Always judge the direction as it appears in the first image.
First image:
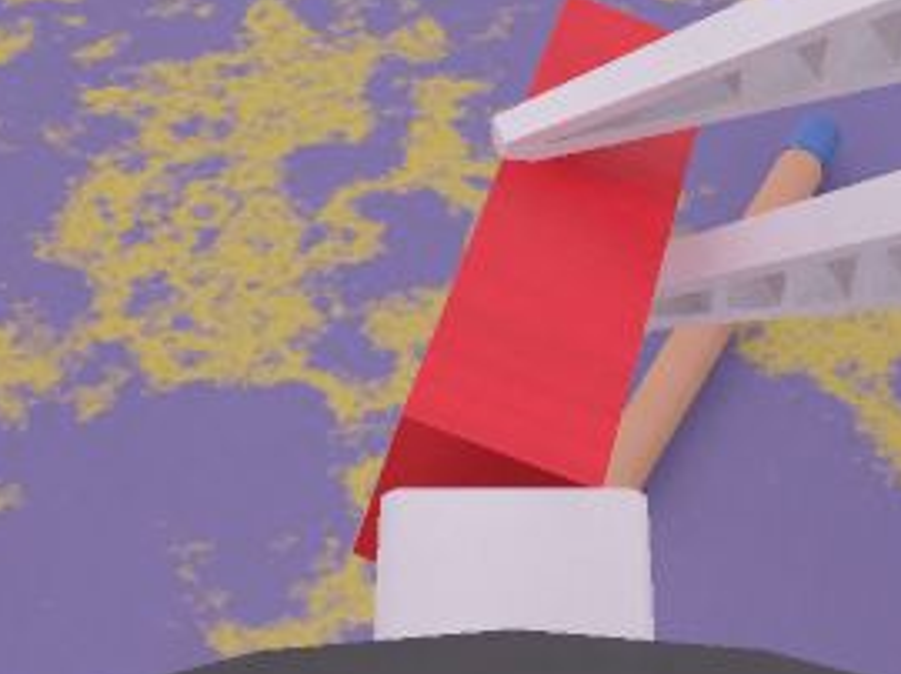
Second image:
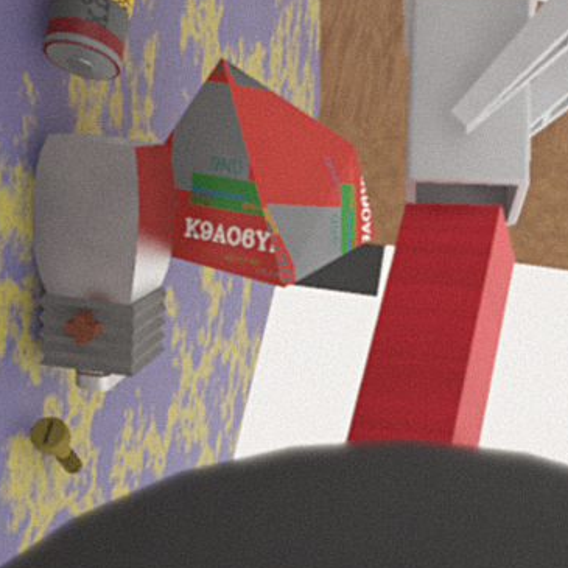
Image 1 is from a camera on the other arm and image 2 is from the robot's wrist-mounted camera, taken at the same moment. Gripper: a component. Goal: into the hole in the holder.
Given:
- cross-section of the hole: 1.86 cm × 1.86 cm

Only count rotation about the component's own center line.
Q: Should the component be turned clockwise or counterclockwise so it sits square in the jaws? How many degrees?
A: counterclockwise, 15°
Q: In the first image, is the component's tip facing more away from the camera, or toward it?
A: toward
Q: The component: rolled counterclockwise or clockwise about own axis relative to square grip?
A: clockwise
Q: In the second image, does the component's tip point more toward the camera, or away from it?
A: away
